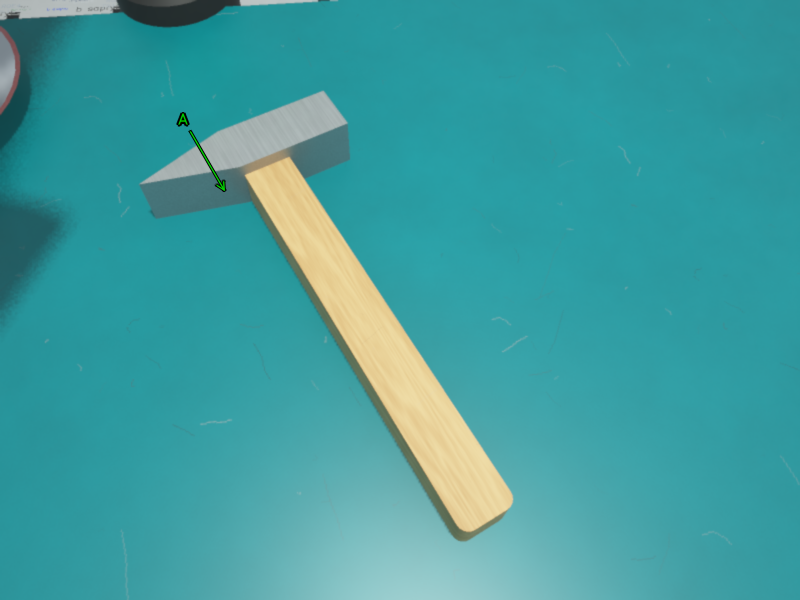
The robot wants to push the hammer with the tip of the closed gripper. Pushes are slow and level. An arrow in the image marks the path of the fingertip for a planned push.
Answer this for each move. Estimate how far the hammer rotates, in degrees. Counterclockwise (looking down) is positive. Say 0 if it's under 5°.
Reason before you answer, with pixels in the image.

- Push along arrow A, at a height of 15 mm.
Center of mass: (274, 171)
Path: (190, 131) to (224, 190)
Looking along the push, its line passes 31 mm right of the center of mass.
Pushing on the right turns it counterclockwise.
Answer: 26
